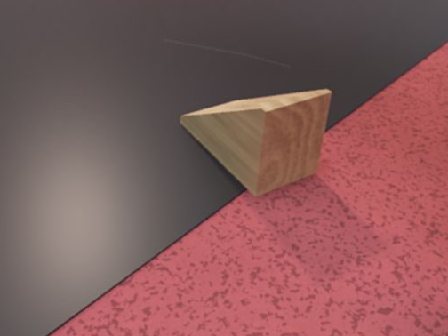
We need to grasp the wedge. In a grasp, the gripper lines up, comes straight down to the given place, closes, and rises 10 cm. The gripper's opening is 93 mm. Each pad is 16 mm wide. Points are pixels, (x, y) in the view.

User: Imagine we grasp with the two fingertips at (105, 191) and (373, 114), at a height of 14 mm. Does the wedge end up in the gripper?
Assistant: Yes.
